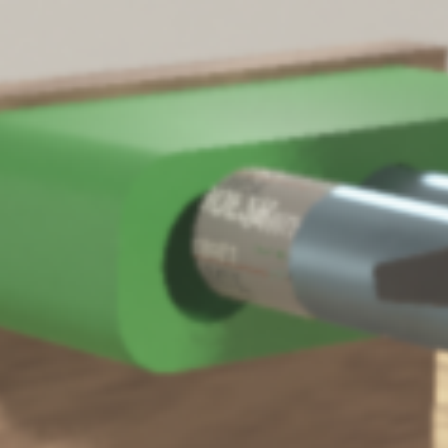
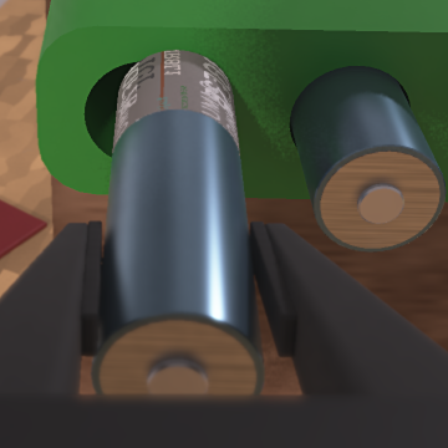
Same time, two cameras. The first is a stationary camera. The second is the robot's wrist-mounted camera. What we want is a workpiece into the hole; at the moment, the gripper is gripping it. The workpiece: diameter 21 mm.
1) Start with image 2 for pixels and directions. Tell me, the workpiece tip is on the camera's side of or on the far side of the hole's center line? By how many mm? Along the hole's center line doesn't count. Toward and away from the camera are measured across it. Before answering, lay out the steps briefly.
Image 2: tip at [175, 101], hole at [144, 115]
Image 1: tip at [244, 232], hole at [215, 256]
Let g be the gap along the axis, d the offset away from image 2's camera, and s the offset to the right in image 2
s ≈ 5.8 mm
In image 2 it looks -2.5 mm out along the axis: 0.49 g + 0.87 d - 0.03 s = -2.5
In image 1 it looks 3.5 mm out along the axis: 0.69 g + 0.25 d + 0.68 s = 3.5
Solving: g = 0.4 mm, d = -2.9 mm
=> 2.9 mm to the camera's side
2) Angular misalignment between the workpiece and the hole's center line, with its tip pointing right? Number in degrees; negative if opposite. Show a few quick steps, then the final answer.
Tip at [175, 101]
50 mm back along its center line: [176, 274]
If it were straight, that would be at [185, 274]
The difference has a component of 8.6 px left
At about 7.25 px/mm, that's 8.6 / 7.25 = 1.2 mm
Its rear end leans asin(1.2 / 50) = 1° that way, so its tip points right
=> 1
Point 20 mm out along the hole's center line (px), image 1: [306, 277]
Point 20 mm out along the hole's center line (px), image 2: [144, 174]
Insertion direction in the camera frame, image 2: [0.02, -0.55, 0.83]
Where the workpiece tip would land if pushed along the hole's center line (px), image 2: [175, 100]
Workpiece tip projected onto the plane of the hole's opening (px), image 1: [242, 232]
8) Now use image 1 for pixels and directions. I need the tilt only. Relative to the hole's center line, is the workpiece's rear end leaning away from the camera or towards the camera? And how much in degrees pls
1° towards
